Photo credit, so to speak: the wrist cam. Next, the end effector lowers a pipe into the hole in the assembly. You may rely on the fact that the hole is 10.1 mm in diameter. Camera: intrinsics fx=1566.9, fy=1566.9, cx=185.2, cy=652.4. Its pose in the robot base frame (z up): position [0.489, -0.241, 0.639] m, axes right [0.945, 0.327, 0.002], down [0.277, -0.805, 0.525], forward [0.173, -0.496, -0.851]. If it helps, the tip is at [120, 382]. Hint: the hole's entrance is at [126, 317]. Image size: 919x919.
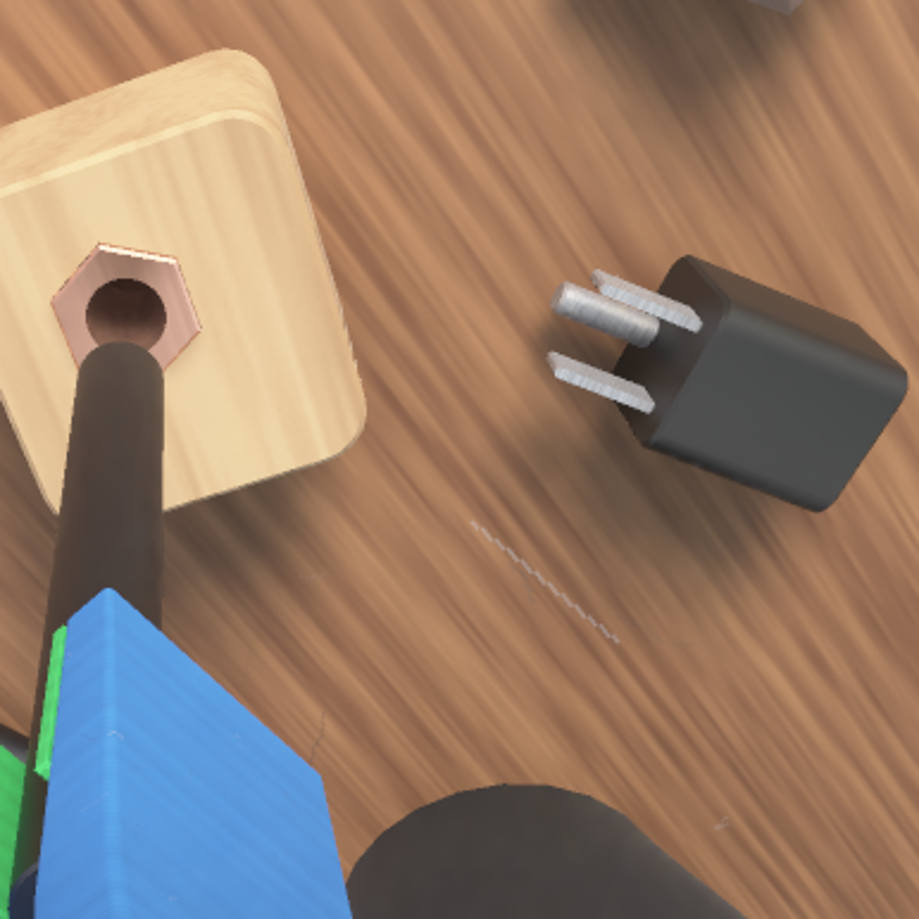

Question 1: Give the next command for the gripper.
It's lined up and straight, so slide it straight in.

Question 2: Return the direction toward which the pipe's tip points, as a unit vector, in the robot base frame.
[-0.01, 0.00, -1.00]

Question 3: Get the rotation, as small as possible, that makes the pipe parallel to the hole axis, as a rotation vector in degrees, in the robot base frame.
[0, -1, 0]

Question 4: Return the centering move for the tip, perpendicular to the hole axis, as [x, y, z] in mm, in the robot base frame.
[0.0, 0.0, 0.0]

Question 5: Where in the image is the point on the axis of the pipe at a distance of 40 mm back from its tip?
[108, 552]

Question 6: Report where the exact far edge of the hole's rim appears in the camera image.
[122, 355]

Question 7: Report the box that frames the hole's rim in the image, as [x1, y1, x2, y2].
[85, 278, 166, 356]

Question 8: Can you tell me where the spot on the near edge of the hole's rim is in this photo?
[129, 278]

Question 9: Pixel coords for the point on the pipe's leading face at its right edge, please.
[163, 386]

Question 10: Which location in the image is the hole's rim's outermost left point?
[85, 313]

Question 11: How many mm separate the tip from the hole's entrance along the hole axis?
21.4 mm

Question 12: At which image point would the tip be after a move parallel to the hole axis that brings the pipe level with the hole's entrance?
[126, 317]

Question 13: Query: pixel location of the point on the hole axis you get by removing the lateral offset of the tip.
[120, 383]
